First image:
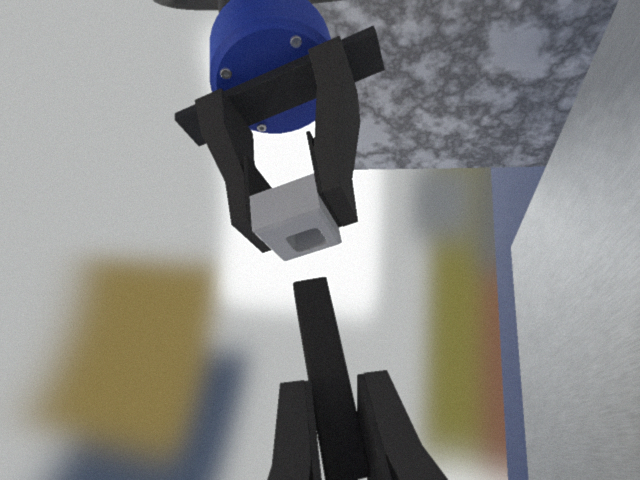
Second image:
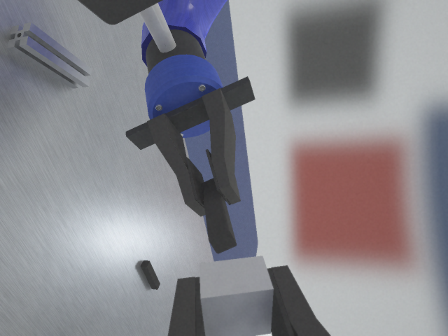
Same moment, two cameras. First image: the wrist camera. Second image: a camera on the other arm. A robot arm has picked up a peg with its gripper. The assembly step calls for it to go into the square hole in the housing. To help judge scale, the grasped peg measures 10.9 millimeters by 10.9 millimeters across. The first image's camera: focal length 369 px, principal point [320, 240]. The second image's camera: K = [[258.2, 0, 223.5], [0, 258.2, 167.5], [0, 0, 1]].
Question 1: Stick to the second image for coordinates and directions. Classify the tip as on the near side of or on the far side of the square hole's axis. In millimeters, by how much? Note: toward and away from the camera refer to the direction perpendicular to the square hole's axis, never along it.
4.4 mm to the near side
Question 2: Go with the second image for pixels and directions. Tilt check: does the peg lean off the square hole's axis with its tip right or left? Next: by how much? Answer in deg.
1.8° right
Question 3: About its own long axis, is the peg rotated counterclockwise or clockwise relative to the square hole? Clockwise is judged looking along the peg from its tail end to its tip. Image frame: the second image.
Clockwise
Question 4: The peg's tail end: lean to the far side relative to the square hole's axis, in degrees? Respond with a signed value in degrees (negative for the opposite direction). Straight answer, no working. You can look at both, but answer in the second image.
1.1
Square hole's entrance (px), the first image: [306, 240]
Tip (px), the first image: [309, 286]
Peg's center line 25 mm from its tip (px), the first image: [325, 364]
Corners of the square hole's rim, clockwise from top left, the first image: [284, 238], [317, 227], [328, 243], [297, 253]
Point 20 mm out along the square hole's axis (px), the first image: [315, 291]
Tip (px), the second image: [222, 242]
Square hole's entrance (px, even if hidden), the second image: [228, 283]
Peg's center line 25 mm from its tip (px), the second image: [216, 211]
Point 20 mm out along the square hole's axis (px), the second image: [222, 248]
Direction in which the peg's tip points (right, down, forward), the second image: [0.14, 0.43, -0.89]
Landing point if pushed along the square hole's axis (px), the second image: [228, 276]
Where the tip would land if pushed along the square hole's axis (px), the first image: [301, 235]
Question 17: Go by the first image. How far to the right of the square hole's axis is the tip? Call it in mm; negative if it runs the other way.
-1.4
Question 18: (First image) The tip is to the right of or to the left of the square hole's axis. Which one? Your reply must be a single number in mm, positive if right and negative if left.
-1.4
